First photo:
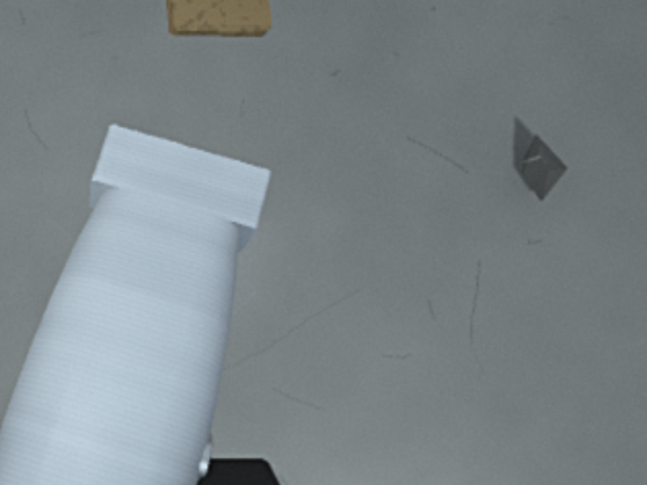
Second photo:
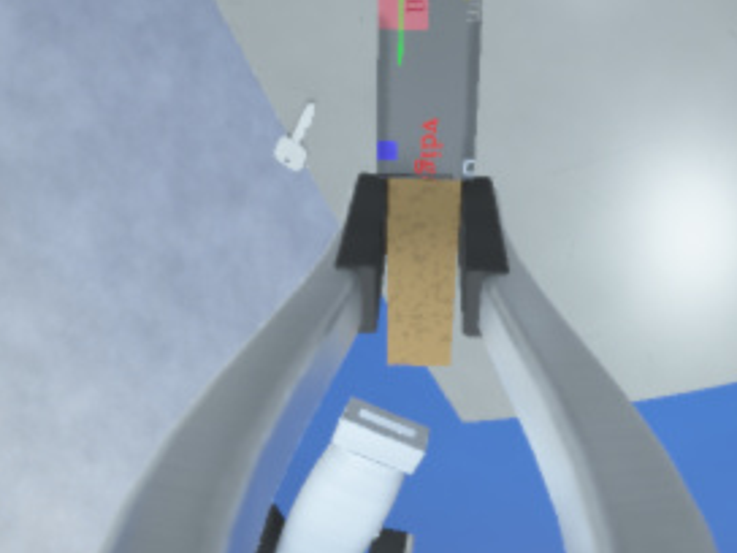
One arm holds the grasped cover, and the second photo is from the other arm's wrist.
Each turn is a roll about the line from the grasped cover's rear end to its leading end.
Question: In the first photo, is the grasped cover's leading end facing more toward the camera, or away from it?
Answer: Away
